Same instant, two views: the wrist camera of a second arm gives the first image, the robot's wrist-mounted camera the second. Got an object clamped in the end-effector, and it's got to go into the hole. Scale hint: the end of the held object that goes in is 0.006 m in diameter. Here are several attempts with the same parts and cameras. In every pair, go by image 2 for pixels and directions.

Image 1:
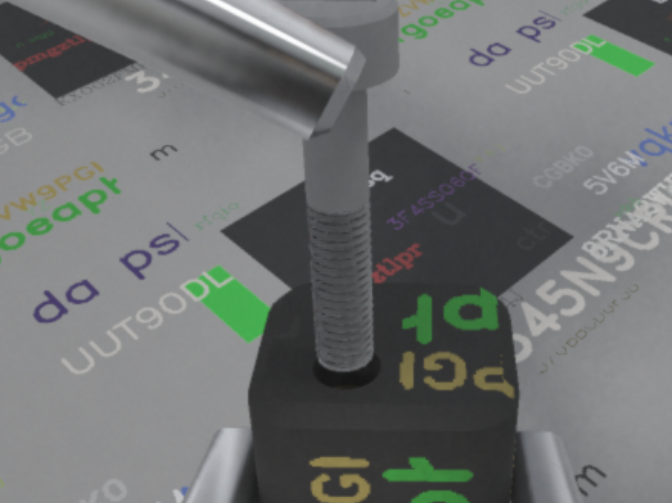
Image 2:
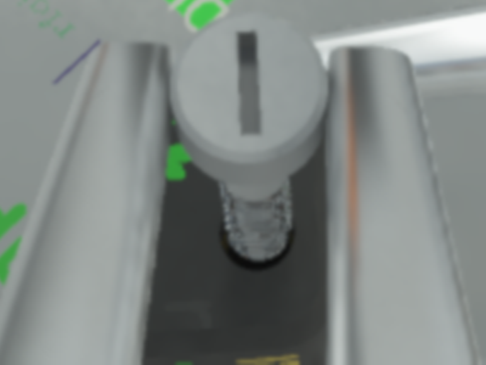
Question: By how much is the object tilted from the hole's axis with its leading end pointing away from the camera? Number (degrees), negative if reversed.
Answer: 0
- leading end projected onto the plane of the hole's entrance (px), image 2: (258, 233)

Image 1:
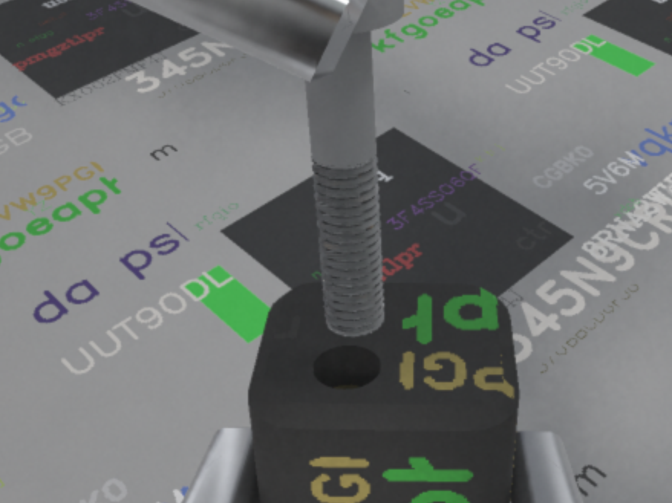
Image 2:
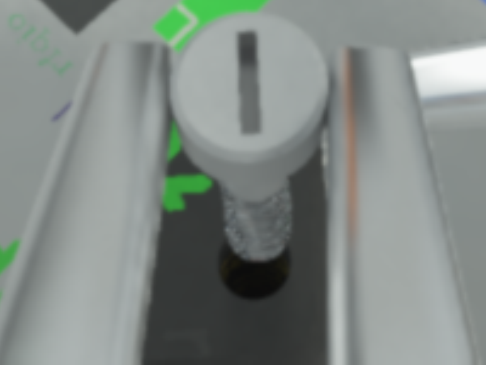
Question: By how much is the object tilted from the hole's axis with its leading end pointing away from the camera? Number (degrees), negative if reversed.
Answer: +1
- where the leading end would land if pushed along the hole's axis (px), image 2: (259, 250)

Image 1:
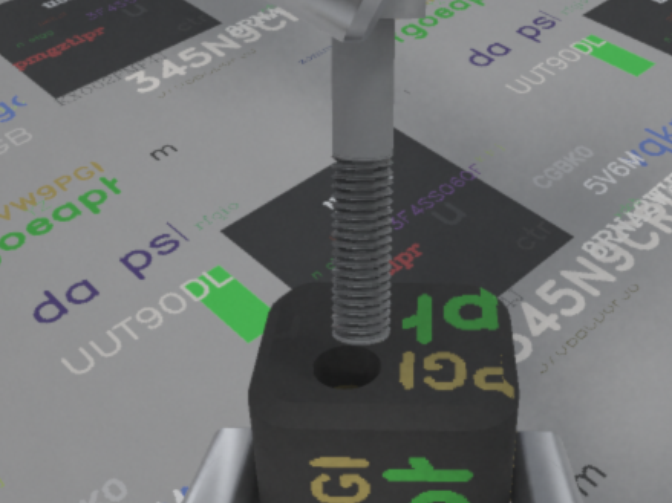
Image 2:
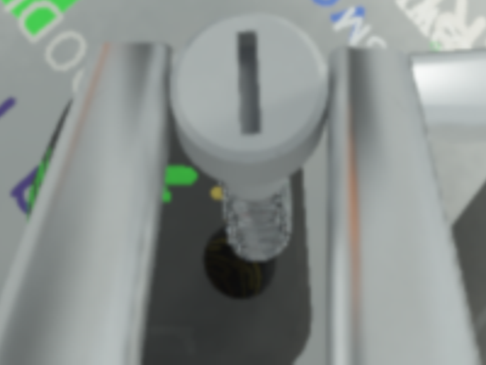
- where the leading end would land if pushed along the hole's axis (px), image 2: (245, 243)

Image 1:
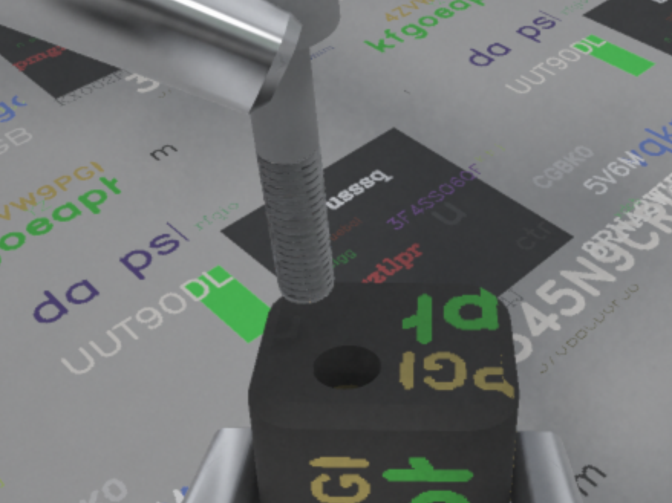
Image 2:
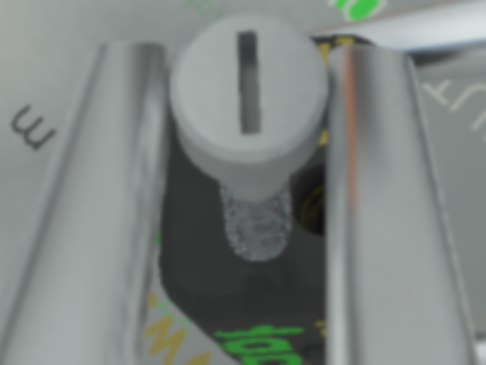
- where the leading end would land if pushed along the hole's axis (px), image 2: (273, 249)

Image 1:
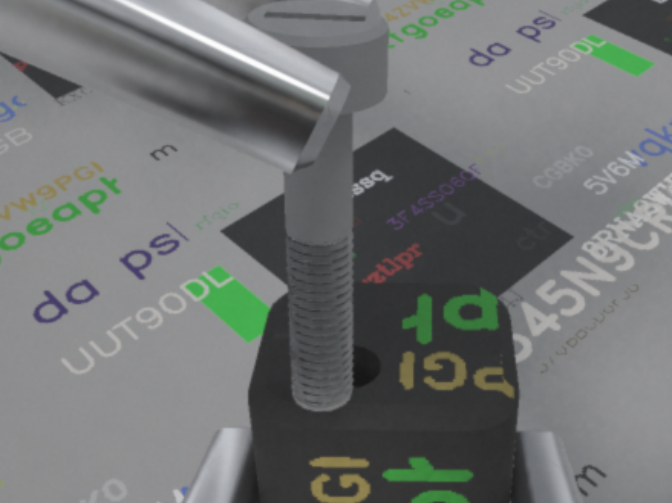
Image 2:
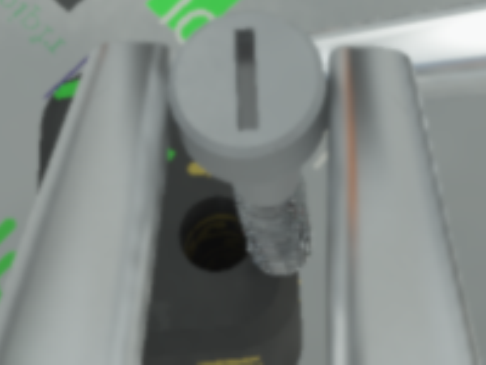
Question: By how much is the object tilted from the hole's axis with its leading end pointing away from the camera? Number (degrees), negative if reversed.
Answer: -2
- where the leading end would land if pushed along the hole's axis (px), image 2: (281, 249)

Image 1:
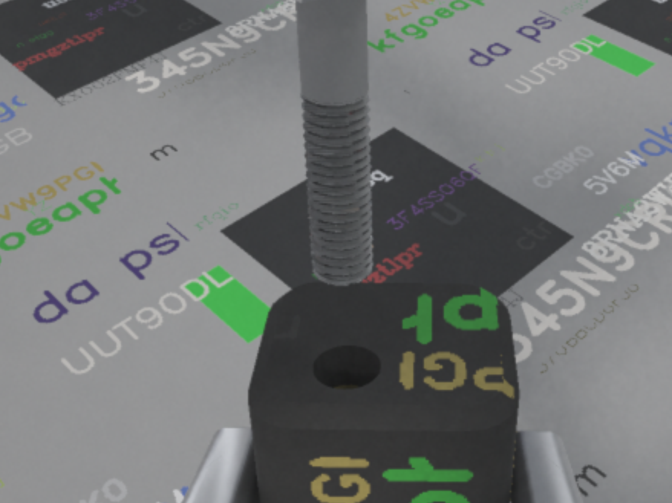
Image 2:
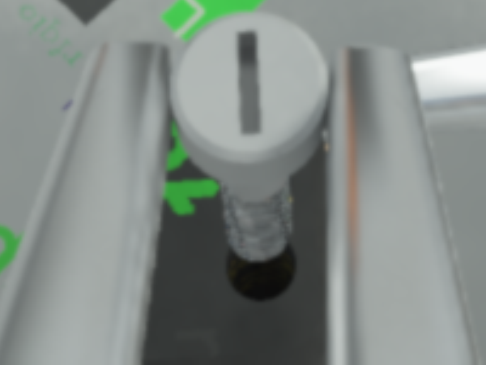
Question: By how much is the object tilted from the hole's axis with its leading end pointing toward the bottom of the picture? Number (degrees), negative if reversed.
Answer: 0
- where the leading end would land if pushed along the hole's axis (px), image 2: (261, 264)
